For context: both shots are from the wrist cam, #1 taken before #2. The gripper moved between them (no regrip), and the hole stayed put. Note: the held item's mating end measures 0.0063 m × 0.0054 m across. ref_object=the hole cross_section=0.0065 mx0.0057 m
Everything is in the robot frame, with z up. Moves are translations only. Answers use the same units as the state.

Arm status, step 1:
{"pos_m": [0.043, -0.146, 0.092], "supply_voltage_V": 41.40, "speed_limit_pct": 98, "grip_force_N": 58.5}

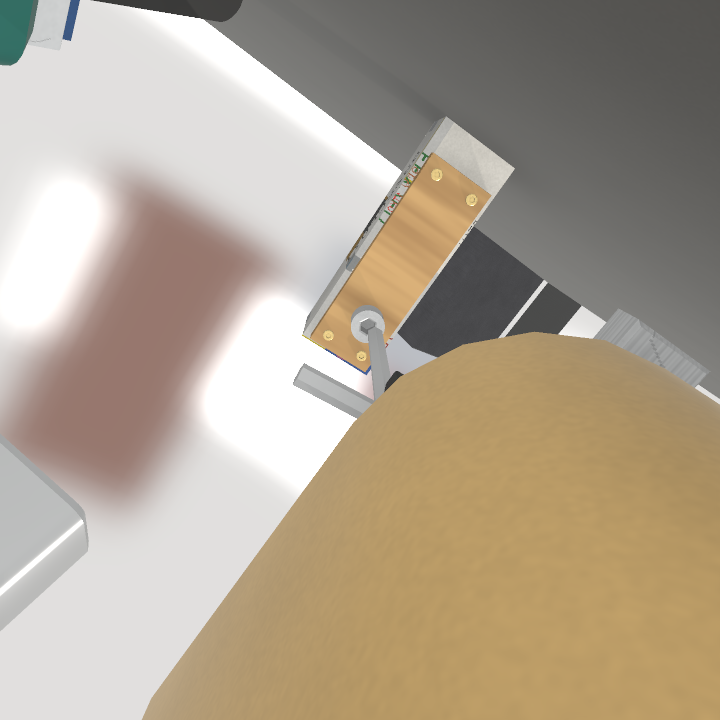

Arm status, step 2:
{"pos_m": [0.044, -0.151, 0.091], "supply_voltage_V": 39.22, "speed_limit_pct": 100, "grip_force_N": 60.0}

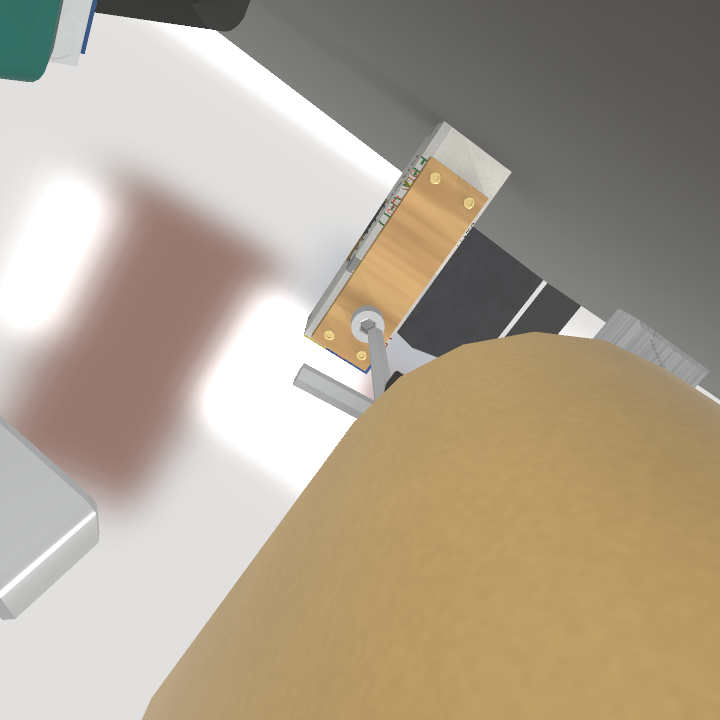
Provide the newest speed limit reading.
100%
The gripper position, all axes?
[0.044, -0.151, 0.091]
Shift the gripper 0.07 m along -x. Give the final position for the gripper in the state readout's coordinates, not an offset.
[-0.026, -0.151, 0.091]
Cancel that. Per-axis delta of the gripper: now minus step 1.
[0.001, -0.005, -0.001]
